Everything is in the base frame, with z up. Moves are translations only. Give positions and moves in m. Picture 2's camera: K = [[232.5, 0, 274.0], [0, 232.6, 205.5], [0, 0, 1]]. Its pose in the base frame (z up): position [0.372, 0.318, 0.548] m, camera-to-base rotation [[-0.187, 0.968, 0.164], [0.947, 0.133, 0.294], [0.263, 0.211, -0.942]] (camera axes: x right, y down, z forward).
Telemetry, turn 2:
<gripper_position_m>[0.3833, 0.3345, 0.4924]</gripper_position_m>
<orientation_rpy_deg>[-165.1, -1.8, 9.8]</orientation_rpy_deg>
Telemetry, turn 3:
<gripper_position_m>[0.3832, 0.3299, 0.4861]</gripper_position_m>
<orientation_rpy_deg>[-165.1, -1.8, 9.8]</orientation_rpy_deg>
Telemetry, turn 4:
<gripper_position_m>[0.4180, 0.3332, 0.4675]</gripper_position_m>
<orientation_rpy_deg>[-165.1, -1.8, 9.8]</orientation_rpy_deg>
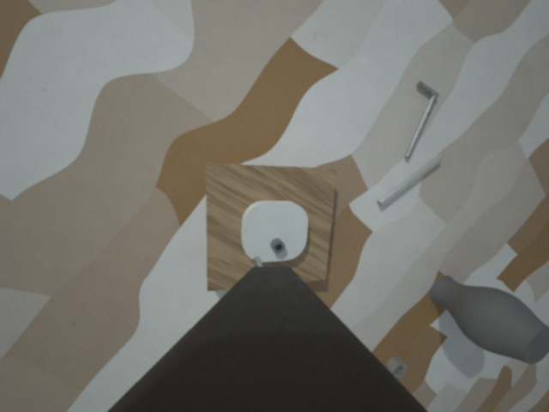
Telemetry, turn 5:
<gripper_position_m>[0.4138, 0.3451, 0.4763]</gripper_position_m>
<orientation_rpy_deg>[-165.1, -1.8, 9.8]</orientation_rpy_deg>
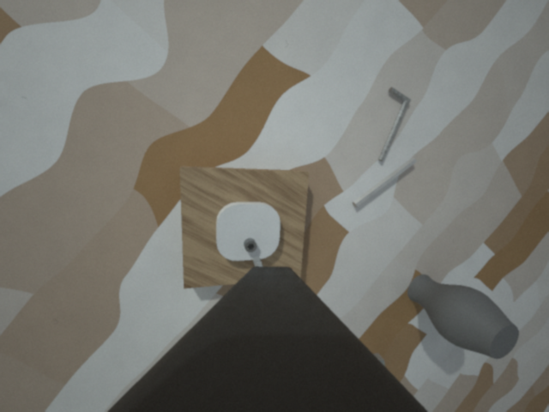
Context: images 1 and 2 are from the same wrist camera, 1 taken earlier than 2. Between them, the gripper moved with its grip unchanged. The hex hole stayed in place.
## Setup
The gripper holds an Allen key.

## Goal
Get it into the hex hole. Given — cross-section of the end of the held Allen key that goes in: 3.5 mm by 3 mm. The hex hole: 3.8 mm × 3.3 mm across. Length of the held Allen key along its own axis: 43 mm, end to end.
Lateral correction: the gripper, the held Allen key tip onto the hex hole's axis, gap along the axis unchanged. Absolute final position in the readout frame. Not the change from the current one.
[0.4124, 0.3442, 0.4763]
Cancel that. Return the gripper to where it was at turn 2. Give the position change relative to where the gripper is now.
[-0.0305, -0.0106, 0.0161]
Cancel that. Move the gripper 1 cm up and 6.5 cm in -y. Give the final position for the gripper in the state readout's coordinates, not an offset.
[0.4138, 0.2801, 0.4863]
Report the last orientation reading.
[-165.1, -1.8, 9.8]
